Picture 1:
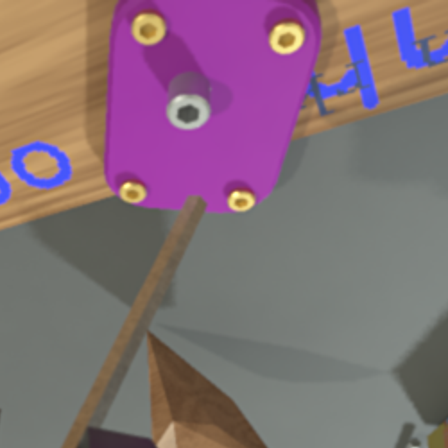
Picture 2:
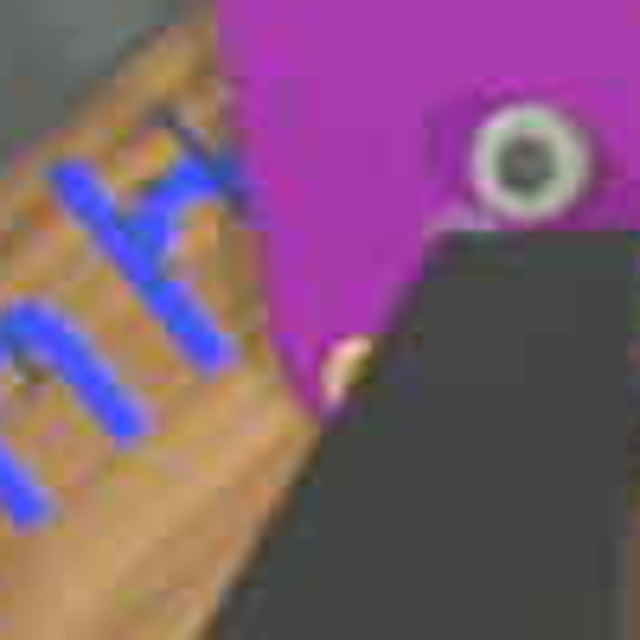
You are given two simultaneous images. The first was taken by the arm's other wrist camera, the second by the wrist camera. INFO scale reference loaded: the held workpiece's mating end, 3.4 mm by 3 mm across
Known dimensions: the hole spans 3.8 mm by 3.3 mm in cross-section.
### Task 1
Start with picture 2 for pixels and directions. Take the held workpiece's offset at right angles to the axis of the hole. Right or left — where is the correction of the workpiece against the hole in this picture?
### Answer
Right
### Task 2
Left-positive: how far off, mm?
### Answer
1.3 mm
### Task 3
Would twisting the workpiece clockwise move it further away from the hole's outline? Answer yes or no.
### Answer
Yes
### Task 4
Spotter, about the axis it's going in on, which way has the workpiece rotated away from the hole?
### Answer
Clockwise
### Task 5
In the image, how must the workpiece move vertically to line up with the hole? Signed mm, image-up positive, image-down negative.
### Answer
+1.9 mm
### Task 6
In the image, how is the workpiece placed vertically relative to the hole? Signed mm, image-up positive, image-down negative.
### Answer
-1.9 mm
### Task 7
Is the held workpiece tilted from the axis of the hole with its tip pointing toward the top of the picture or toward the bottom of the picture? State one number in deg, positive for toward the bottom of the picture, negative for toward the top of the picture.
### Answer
-3
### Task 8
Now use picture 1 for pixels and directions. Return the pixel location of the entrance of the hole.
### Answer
[188, 114]
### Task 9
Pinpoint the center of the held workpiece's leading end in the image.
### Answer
[196, 203]
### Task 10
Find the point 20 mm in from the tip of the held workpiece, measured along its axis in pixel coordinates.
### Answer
[146, 304]
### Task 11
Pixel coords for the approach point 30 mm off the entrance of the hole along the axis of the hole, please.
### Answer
[179, 276]
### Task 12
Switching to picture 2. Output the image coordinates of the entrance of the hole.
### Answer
[525, 165]
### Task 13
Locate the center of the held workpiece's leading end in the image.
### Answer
[457, 237]
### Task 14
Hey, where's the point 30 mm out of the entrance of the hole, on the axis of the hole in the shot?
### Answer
[451, 224]
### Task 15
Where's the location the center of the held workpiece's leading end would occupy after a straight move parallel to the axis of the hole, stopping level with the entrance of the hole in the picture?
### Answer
[503, 199]
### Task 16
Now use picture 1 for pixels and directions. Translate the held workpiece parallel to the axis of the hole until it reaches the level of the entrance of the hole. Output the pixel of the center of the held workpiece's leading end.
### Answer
[200, 106]
